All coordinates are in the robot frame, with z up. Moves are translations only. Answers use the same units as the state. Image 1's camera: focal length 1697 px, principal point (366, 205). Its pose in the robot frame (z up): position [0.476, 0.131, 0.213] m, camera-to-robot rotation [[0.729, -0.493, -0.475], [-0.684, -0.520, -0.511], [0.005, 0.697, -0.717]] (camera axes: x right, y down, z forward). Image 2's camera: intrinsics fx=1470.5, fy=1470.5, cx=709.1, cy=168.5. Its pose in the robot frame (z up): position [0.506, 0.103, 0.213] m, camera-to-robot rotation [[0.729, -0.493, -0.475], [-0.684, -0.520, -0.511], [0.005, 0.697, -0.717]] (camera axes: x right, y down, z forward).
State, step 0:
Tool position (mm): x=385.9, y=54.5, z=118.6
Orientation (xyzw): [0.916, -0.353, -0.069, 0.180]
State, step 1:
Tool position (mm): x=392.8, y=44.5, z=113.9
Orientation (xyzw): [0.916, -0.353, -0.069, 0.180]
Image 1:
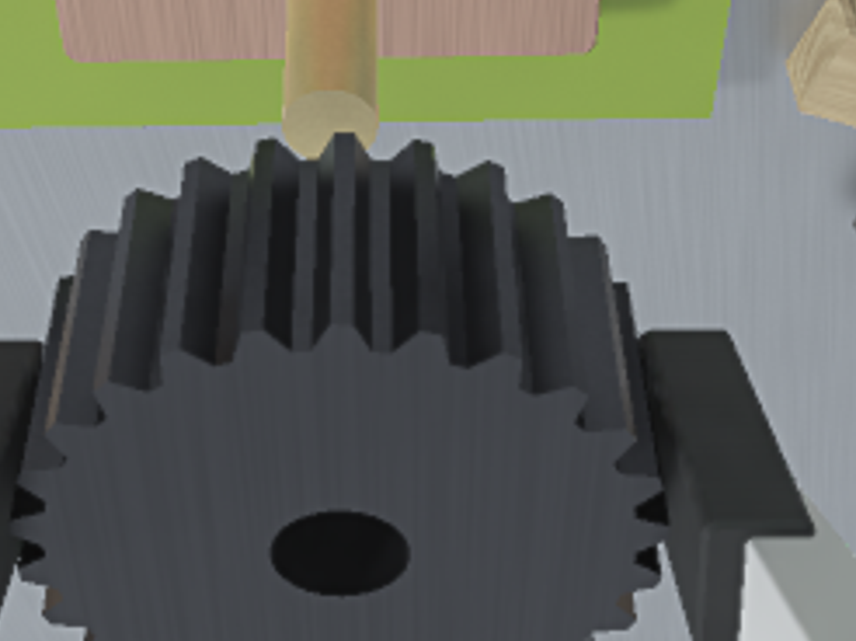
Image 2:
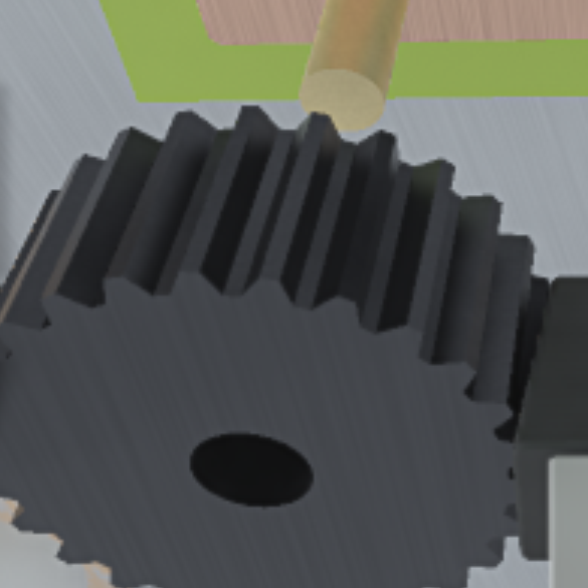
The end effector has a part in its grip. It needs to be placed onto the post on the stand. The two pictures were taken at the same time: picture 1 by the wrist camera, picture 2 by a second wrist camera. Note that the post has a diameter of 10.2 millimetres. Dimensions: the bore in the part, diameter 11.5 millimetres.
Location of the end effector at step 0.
x=385.9, y=54.5, z=118.6

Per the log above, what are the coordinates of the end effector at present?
x=392.8, y=44.5, z=113.9

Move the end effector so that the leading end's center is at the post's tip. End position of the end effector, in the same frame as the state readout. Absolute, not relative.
x=391.0, y=44.8, z=80.7

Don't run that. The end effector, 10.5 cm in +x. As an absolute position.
x=497.8, y=44.5, z=113.9
